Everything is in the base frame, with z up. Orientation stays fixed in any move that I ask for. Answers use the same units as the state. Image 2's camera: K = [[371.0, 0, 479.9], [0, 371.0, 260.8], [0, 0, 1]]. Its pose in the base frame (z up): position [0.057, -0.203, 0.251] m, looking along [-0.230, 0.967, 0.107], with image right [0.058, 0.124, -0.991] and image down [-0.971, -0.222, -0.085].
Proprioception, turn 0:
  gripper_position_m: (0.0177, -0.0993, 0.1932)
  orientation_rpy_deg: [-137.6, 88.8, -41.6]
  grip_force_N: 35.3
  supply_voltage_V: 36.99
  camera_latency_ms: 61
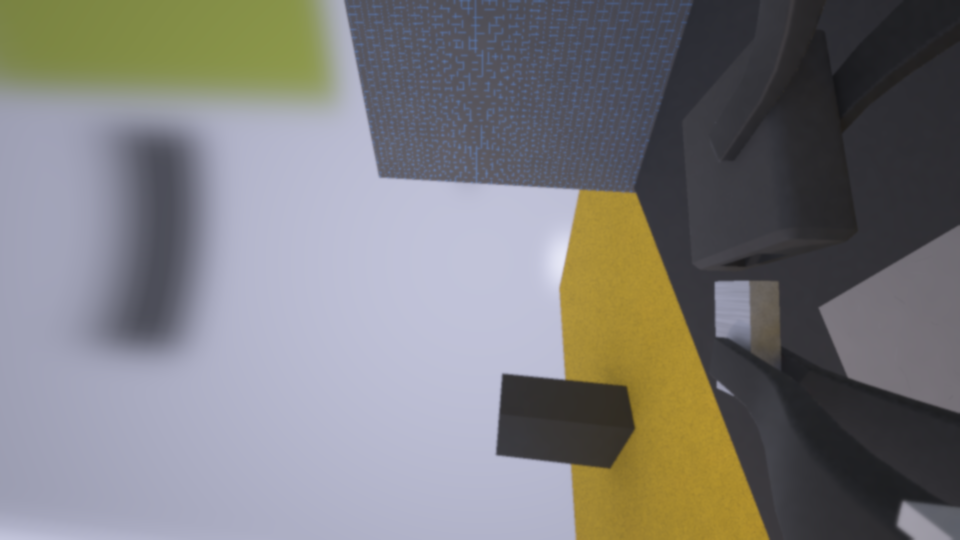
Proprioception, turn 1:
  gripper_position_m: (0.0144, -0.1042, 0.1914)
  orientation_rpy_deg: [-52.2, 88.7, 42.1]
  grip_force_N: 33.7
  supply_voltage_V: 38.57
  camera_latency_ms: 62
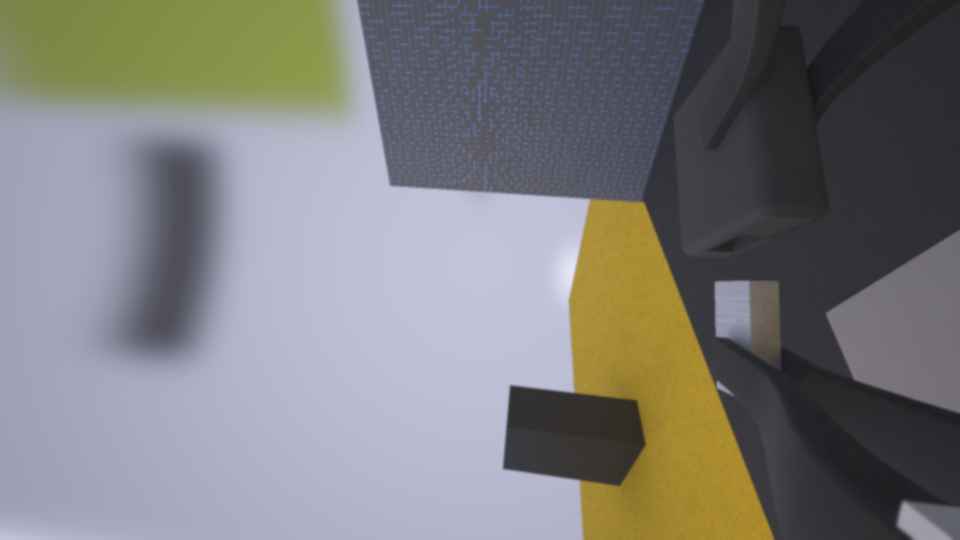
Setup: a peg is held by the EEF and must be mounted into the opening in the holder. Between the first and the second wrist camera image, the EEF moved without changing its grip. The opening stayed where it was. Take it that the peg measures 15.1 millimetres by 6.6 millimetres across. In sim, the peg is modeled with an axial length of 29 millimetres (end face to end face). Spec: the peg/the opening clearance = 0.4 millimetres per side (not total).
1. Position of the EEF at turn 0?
(0.0177, -0.0993, 0.1932)
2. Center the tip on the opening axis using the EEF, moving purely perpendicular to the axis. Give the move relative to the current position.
(-0.0012, 0.0025, -0.0005)
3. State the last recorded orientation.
[-52.2, 88.7, 42.1]
